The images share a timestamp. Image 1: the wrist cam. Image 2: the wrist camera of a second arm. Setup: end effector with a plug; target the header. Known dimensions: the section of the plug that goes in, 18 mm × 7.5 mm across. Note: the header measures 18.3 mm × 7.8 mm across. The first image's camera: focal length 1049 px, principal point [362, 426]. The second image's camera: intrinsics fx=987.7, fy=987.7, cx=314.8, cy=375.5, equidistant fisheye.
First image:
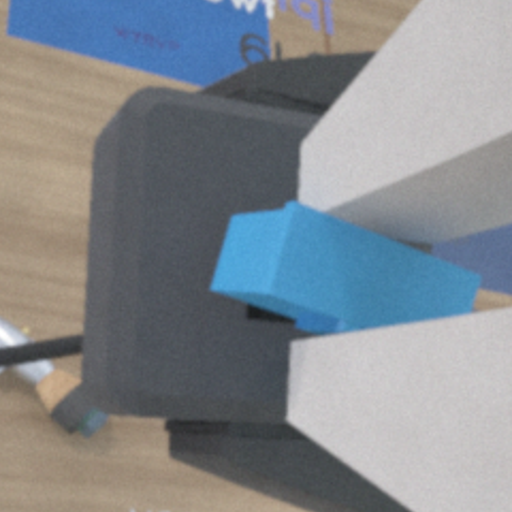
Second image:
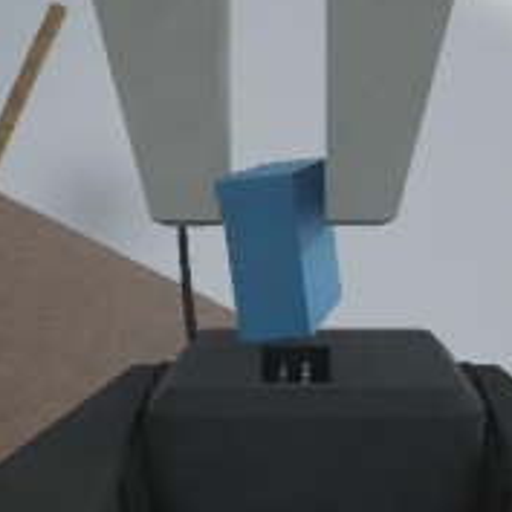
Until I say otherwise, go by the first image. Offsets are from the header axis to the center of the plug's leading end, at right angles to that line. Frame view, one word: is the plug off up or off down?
up
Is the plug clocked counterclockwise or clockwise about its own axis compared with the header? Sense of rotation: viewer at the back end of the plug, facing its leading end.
Clockwise
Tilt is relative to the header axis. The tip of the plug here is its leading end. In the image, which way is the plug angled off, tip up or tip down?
Tip up
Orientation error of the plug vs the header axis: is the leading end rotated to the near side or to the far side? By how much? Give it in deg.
0.5° to the near side
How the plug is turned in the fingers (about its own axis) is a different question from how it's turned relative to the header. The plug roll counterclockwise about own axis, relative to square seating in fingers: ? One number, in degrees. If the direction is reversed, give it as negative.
-11.7
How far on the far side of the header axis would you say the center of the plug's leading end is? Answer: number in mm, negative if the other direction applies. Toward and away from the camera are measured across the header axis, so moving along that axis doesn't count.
-4.5
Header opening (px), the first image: [329, 290]
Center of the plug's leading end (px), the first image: [300, 281]
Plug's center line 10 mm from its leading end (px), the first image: [344, 283]
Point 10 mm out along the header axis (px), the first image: [369, 280]
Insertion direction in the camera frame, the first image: [-0.42, -0.01, 0.91]
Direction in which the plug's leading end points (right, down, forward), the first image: [-0.46, -0.14, 0.88]
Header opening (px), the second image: [293, 363]
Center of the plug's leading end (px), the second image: [295, 321]
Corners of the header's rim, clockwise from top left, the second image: [261, 346], [329, 346], [331, 383], [252, 383]
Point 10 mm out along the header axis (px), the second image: [293, 269]
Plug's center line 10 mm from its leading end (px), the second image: [283, 232]
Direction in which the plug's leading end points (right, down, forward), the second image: [0.12, 0.95, 0.28]
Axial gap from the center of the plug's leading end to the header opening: 3.7 mm
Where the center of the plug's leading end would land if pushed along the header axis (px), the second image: [295, 353]
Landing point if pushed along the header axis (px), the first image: [287, 285]
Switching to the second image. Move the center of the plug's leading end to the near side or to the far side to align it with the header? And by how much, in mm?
4.8 mm to the near side
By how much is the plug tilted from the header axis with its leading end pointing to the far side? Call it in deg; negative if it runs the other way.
+2.9
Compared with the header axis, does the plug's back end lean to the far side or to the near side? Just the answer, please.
Near side
